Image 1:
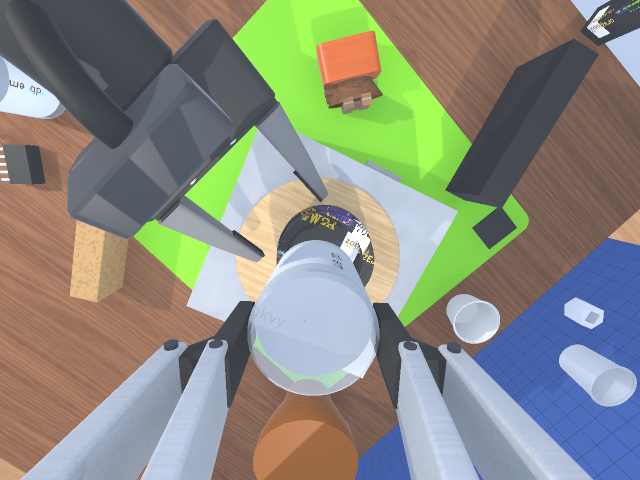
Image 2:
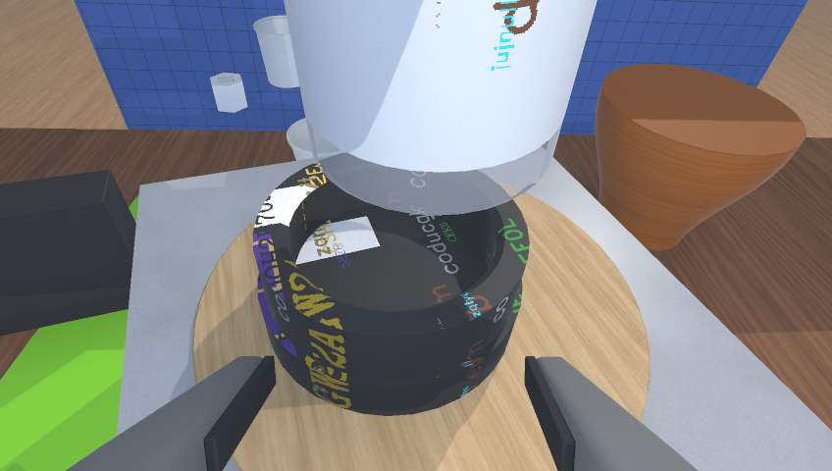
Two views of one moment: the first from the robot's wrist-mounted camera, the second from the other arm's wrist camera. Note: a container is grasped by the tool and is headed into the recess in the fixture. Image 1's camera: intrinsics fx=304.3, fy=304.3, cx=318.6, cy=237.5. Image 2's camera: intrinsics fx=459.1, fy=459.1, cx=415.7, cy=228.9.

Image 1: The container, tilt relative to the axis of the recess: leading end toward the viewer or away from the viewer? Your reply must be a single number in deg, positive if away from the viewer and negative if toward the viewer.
4

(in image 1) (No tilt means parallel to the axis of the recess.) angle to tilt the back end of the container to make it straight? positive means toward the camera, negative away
-4°

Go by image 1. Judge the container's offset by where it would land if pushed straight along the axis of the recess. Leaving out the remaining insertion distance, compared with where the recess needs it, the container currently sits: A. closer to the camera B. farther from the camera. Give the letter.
B

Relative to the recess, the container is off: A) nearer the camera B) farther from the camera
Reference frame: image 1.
B
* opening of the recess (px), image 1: [325, 261]
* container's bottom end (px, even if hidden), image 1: [315, 279]
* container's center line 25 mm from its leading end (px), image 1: [315, 291]
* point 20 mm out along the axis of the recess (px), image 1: [326, 269]
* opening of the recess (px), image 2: [393, 221]
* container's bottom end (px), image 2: [431, 138]
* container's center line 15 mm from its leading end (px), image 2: [434, 79]
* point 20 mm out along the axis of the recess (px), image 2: [395, 162]
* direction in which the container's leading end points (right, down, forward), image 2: [-0.01, 0.69, 0.72]
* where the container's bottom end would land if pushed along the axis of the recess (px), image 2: [423, 228]
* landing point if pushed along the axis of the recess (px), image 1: [315, 266]

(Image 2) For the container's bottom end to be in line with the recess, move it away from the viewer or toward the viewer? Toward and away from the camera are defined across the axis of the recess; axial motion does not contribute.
away

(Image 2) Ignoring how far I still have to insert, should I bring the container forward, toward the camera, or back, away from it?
I should bring it back.
